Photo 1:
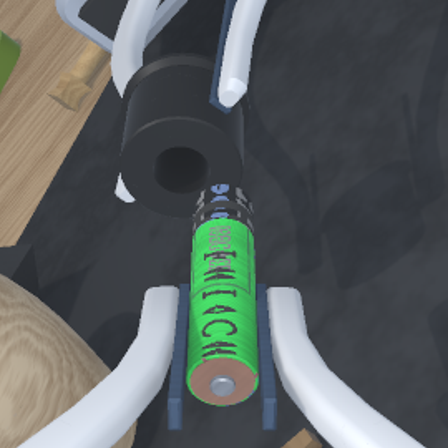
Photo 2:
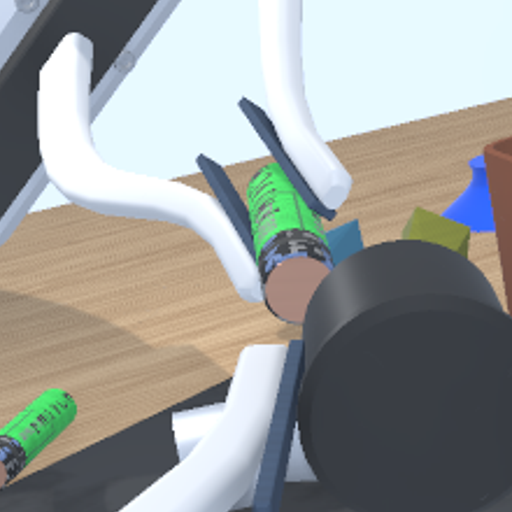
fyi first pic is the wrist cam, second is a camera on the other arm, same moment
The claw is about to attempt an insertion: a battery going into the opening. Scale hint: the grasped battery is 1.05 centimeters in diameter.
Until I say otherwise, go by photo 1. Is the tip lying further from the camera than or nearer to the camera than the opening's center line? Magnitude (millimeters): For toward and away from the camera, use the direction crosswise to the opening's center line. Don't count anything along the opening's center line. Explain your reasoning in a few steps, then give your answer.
Photo 1: tip at (223, 207), opening at (181, 170)
Photo 2: tip at (300, 289), opening at (403, 334)
Let g be the gap along the axis, d the offset away from photo 1's camera, and s the offset to the right in photo 1
s ≈ 8.2 mm
In photo 1 it looks 6.0 mm out along the axis: 0.57 g + 0.82 d - 0.03 s = 6.0
In photo 2 it looks 9.8 mm out along the axis: 0.39 g - 0.71 d - 0.58 s = 9.8
Solving: g = 22.6 mm, d = -8.1 mm
So: 8.1 mm nearer
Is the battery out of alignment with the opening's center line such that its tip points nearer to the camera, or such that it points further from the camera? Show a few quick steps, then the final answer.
Tip at (223, 207)
30 mm back along its center line: (222, 318)
If it were straight, that would be at (221, 323)
The difference has a component of 4.7 px nearer to the camera
At about 4.68 px/mm, that's 4.7 / 4.68 = 1.0 mm
Its tail end leans asin(1.0 / 30) = 2° that way, so its tip points further from the camera
So: Further
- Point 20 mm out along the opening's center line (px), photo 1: (176, 232)
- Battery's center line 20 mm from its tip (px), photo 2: (290, 241)
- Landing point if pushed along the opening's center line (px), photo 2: (309, 354)
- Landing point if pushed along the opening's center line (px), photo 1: (224, 138)
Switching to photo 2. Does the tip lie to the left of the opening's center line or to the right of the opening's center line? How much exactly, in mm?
11.6 mm left
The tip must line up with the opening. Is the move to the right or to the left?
Right
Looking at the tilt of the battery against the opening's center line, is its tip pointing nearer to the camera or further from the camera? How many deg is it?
1 degree further
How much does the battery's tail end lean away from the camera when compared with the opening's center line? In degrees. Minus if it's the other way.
-1
